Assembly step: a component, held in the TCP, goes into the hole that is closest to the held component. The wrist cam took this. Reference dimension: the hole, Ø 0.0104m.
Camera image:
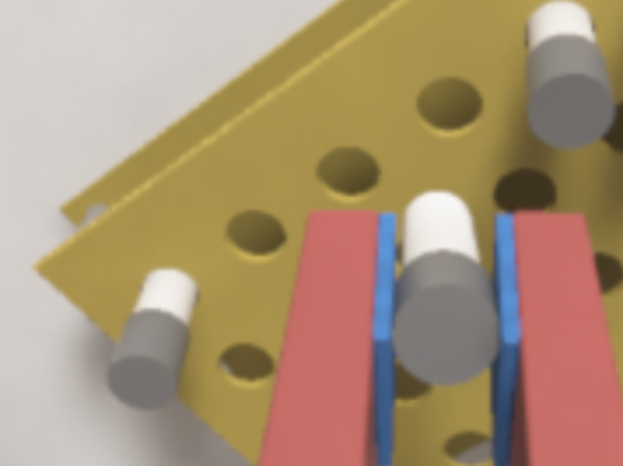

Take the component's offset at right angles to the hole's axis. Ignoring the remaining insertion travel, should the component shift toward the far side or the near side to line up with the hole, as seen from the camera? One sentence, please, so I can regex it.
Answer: It should shift toward the near side.

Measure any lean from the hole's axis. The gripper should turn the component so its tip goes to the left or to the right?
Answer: So the tip goes to the right.

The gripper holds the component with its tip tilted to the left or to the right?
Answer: The tip is tilted to the left.

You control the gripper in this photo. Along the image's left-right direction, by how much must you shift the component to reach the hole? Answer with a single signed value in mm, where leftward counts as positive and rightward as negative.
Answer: -1.5 mm

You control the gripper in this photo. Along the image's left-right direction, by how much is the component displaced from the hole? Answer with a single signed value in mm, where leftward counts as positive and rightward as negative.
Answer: +1.5 mm

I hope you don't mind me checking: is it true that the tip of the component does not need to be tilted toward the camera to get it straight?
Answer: No

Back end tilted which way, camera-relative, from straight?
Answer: Toward the camera.

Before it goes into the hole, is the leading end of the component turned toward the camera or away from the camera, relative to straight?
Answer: away
